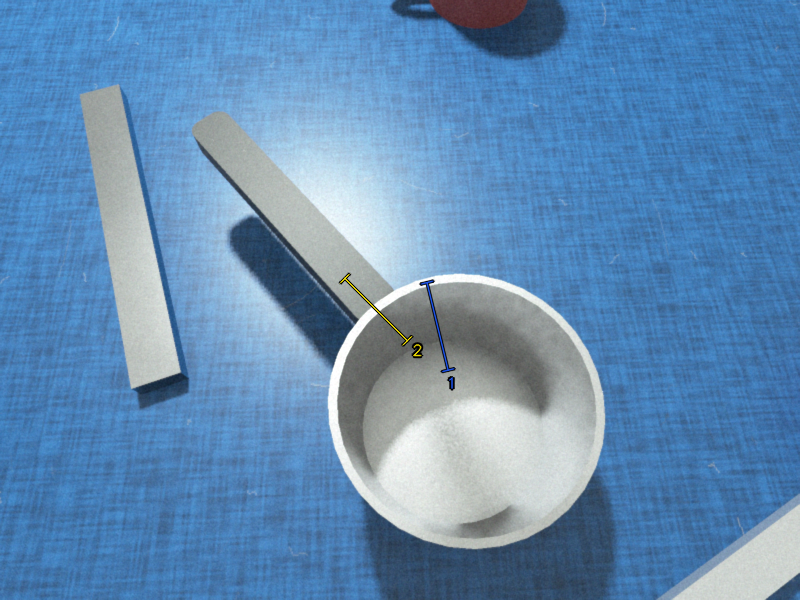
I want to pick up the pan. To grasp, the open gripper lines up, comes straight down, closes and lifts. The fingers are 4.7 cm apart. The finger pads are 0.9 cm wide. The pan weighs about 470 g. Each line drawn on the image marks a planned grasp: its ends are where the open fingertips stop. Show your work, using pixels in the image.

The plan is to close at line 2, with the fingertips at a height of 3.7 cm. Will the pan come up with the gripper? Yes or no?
Open fingertips: [344, 278] and [407, 340]
Way in: a finger hits the pan at [345, 249].
Answer: No
